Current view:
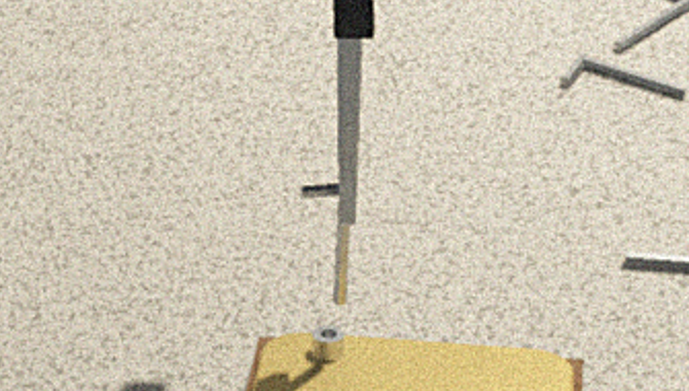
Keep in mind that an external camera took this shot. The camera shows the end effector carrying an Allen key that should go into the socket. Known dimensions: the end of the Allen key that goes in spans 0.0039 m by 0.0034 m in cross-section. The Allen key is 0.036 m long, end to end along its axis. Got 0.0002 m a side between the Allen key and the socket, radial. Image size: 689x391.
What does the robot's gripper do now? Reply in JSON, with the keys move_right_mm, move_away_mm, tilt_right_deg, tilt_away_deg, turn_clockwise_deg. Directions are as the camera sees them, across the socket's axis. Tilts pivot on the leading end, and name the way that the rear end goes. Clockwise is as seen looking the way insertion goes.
{"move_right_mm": -3.0, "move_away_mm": 1.1, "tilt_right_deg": -2, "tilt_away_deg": 0, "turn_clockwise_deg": 21}
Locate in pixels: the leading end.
(339, 302)
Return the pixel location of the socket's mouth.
(328, 333)
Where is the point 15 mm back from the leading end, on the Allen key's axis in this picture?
(342, 253)
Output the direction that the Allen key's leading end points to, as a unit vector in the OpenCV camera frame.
[-0.01, 0.92, 0.40]
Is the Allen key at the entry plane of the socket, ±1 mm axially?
No
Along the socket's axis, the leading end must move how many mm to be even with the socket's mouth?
10 mm
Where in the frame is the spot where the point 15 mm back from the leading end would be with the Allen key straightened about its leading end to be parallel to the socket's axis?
(340, 253)
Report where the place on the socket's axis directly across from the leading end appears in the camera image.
(328, 300)
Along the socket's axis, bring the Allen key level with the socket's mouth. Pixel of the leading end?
(339, 336)
